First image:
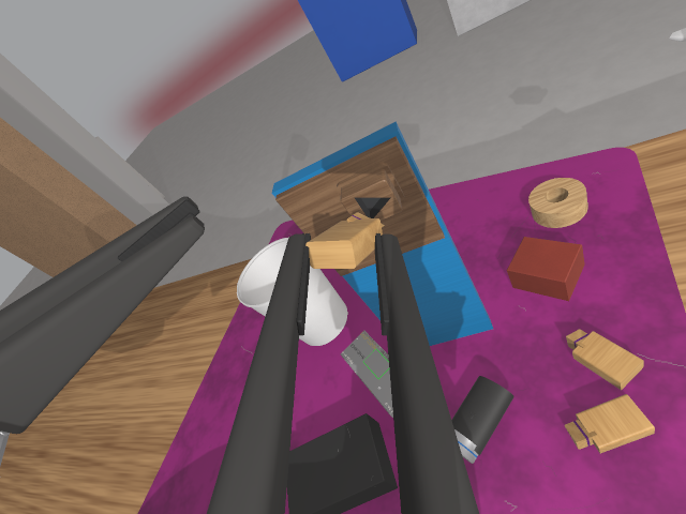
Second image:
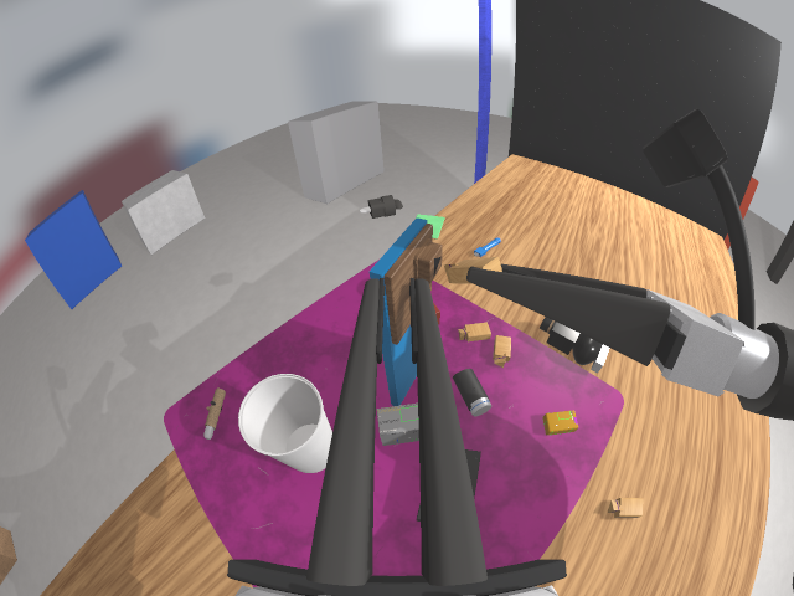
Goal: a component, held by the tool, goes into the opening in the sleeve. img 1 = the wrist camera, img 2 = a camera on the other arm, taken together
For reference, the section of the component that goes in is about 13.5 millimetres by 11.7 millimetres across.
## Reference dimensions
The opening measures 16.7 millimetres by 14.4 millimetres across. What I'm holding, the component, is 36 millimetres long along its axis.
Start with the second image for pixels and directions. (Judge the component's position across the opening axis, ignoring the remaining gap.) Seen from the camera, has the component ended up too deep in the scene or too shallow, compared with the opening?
Too shallow
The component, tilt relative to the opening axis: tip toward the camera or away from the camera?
Away
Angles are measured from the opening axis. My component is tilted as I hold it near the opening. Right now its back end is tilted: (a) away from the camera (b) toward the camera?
b
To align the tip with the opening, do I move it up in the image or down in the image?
Up
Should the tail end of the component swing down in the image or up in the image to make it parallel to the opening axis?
Down
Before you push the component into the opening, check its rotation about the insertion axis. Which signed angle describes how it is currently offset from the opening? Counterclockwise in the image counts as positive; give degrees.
-12°
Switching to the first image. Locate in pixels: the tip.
(368, 225)
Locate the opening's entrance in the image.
(371, 206)
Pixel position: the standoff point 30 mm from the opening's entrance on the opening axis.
(375, 252)
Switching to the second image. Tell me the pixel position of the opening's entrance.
(436, 264)
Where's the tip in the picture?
(449, 272)
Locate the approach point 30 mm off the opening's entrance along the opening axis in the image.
(477, 275)
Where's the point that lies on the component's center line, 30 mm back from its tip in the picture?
(484, 270)
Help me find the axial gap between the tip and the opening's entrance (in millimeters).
11 mm
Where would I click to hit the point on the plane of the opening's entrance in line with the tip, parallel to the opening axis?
(435, 267)
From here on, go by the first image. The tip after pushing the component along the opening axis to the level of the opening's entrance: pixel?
(367, 210)
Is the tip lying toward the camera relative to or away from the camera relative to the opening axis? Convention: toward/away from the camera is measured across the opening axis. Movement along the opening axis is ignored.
Away
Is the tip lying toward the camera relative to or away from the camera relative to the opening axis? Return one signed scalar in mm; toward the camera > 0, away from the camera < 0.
-2
